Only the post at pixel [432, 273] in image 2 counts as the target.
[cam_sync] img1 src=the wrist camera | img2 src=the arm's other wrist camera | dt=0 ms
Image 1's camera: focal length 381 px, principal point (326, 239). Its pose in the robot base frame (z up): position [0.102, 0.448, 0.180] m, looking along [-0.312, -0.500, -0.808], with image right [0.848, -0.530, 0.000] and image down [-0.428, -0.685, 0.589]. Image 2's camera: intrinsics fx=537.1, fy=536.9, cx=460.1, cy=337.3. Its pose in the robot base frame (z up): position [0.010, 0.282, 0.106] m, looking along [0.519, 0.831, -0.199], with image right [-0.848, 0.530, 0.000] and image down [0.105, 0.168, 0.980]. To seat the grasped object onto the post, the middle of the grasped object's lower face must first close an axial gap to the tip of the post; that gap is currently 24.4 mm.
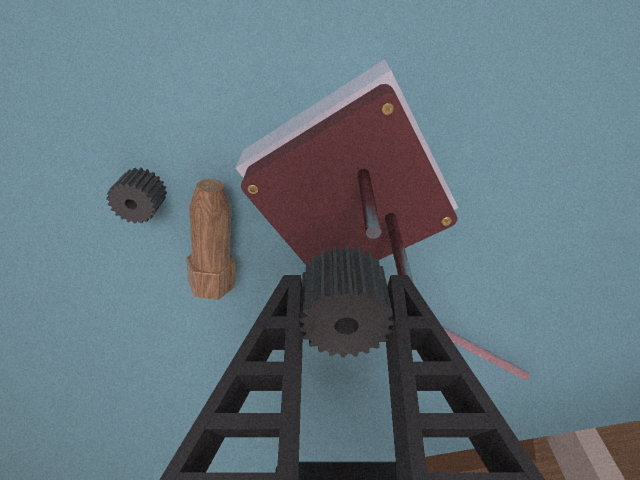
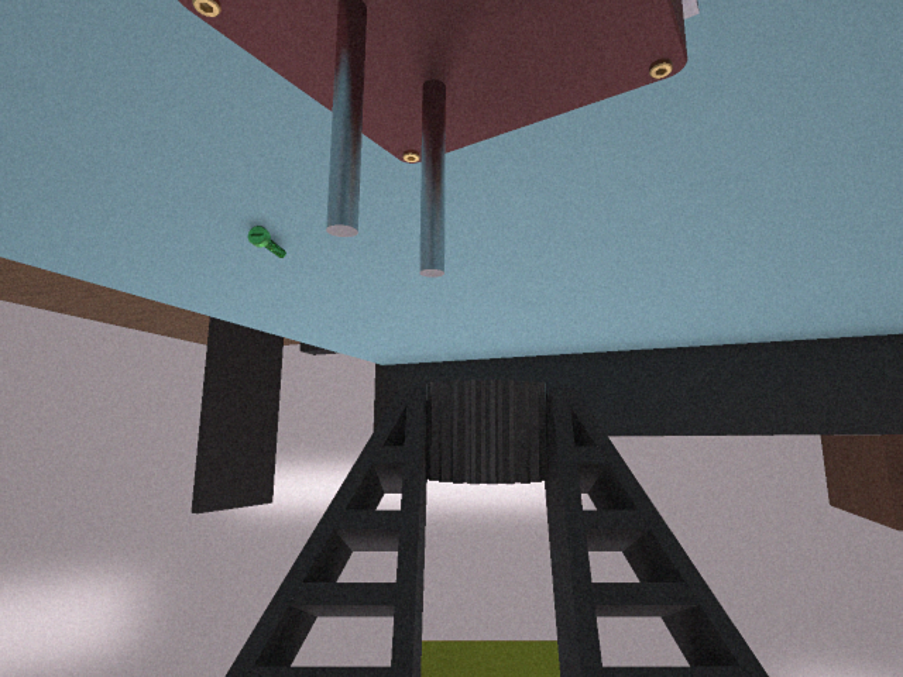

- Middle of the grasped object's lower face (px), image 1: (343, 279)
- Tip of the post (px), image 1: (373, 232)
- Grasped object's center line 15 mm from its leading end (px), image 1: (345, 315)
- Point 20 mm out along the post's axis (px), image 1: (380, 269)
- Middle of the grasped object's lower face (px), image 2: (486, 384)
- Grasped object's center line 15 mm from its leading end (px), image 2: (486, 458)
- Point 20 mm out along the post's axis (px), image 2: (431, 364)
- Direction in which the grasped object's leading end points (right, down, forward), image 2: [0.00, -0.99, 0.16]
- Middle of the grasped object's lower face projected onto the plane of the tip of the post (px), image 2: (485, 272)
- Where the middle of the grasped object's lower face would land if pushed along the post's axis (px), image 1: (341, 233)
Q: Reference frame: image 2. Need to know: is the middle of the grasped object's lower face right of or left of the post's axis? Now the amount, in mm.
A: Right, 11.5 mm
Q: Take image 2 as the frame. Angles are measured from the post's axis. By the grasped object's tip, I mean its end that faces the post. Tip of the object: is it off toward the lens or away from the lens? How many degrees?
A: Toward the lens, 2°
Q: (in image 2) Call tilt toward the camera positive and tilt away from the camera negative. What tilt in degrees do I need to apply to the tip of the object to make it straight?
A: -2°
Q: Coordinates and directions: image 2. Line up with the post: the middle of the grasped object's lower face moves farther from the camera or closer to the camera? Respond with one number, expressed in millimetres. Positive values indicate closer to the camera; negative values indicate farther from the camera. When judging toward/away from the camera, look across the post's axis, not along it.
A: -0.4
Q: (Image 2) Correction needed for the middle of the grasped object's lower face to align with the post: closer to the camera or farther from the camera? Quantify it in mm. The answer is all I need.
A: Farther, 0.4 mm
